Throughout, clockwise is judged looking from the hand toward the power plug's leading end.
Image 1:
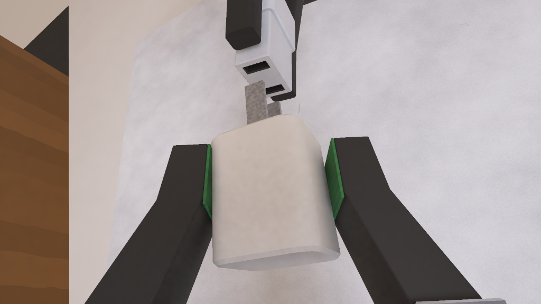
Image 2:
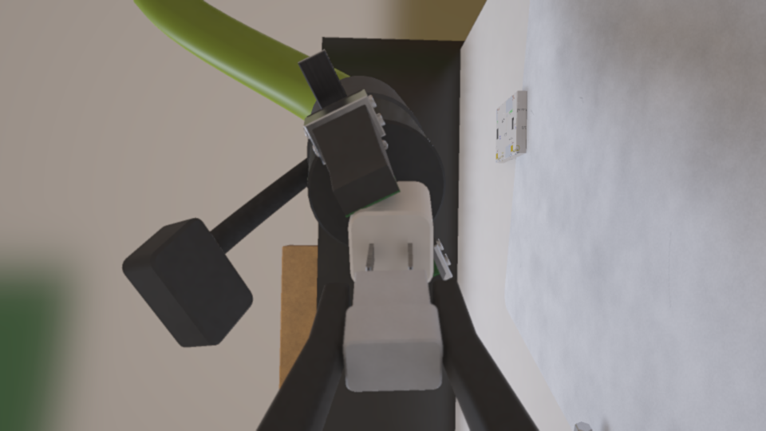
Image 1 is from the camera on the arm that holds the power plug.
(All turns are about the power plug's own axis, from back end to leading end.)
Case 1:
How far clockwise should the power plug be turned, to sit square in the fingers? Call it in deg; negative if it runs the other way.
23
